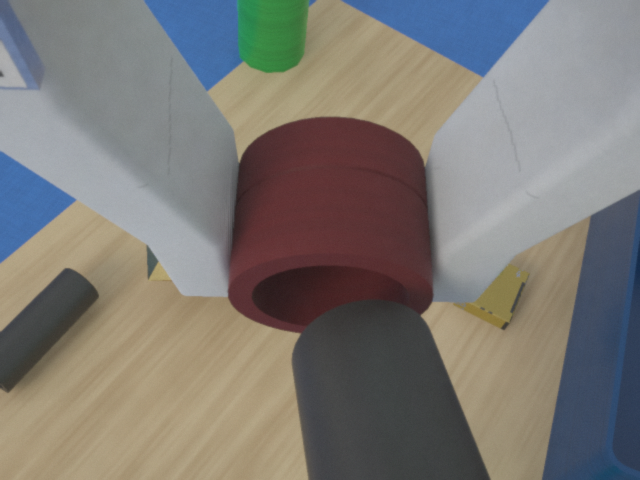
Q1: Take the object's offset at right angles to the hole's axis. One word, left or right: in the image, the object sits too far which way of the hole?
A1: right
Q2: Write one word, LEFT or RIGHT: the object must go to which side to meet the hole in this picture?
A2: LEFT
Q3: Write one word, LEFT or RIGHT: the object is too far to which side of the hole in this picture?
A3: RIGHT
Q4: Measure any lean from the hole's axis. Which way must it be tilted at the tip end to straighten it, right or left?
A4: right
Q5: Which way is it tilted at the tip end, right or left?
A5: left
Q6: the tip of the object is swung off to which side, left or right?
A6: left
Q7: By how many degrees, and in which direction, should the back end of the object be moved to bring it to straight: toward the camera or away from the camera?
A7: 27°, away from the camera
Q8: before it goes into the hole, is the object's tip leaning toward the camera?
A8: no
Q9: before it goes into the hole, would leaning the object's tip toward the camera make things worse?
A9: no
